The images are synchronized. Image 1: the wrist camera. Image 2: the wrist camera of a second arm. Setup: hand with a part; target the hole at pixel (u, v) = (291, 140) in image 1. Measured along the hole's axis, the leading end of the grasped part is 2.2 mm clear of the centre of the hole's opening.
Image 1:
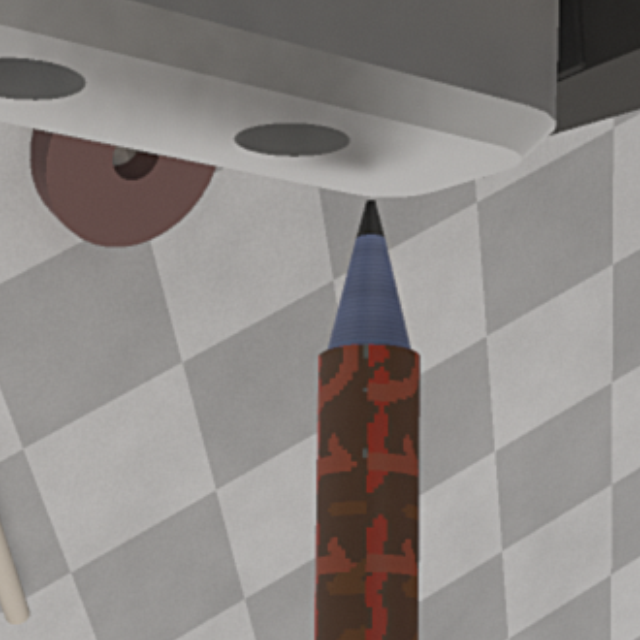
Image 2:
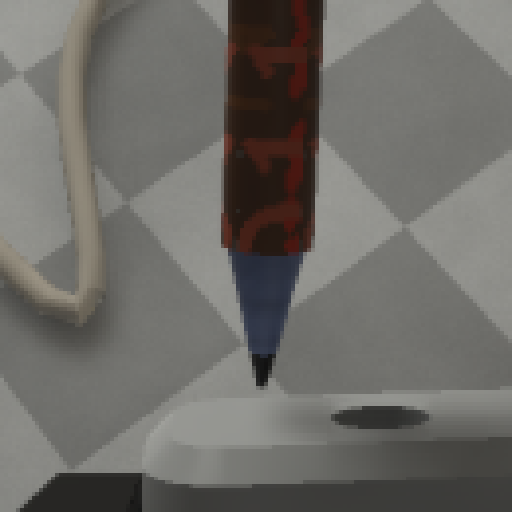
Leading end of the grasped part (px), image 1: x=370, y=201
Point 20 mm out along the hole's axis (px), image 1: x=283, y=417
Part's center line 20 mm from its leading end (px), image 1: x=368, y=456
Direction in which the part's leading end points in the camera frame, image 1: [0.02, -0.99, 0.11]
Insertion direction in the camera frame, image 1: [0.03, -1.00, 0.01]
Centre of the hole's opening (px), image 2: x=380, y=417
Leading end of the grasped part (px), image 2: x=261, y=386
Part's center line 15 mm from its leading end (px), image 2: x=268, y=213
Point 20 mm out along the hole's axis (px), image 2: x=378, y=178
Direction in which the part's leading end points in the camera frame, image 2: [-0.05, 0.99, 0.16]
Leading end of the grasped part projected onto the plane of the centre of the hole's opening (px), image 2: x=261, y=412
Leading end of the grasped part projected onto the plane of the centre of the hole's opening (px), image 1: x=371, y=172
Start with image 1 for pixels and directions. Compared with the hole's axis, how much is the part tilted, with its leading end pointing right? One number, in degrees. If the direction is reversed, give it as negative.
-0.9
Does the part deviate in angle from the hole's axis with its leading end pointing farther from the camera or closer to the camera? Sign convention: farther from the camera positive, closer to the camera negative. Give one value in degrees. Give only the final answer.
6.1
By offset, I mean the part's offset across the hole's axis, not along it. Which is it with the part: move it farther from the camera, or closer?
Move it closer to the camera, 8.3 mm.
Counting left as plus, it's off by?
-6.0 mm
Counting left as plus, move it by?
6.0 mm
